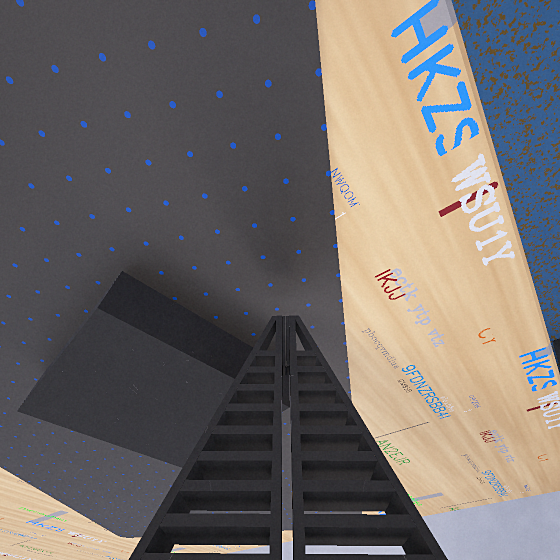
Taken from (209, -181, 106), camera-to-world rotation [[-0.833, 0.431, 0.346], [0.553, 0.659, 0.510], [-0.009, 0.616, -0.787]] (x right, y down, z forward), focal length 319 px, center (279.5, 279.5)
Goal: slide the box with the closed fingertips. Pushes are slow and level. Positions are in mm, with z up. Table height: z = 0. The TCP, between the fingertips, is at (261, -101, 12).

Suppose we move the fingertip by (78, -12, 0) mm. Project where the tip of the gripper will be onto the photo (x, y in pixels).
(134, 368)

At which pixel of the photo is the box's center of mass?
(158, 389)

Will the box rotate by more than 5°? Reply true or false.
true

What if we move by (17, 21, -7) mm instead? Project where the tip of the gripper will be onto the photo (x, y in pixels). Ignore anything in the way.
(280, 349)
